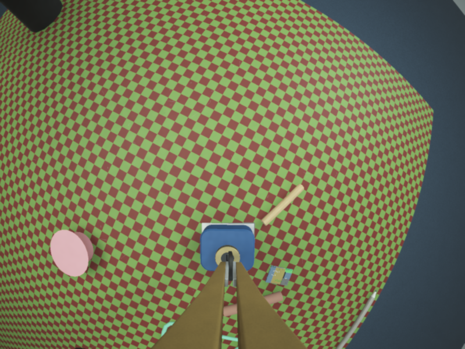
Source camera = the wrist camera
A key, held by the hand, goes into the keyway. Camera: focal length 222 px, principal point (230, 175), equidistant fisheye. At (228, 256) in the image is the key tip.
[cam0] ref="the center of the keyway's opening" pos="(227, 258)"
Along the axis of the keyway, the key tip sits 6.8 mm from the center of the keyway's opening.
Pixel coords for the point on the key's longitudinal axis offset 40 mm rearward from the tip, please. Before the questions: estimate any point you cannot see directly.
(230, 266)
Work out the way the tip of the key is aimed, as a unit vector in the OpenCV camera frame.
[-0.05, 0.16, 0.99]
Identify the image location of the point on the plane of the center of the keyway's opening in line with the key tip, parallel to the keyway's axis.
(228, 254)
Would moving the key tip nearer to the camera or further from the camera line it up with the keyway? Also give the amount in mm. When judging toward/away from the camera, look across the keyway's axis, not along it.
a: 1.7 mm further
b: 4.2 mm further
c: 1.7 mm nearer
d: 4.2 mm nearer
b
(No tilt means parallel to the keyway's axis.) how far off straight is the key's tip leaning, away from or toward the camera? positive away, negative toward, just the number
+7.3°
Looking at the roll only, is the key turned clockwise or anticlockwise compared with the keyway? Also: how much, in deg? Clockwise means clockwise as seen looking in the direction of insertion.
Unclear from this view: probably between 11.0° clockwise and 23.0° anticlockwise. I'd look again from closer, or from another side.
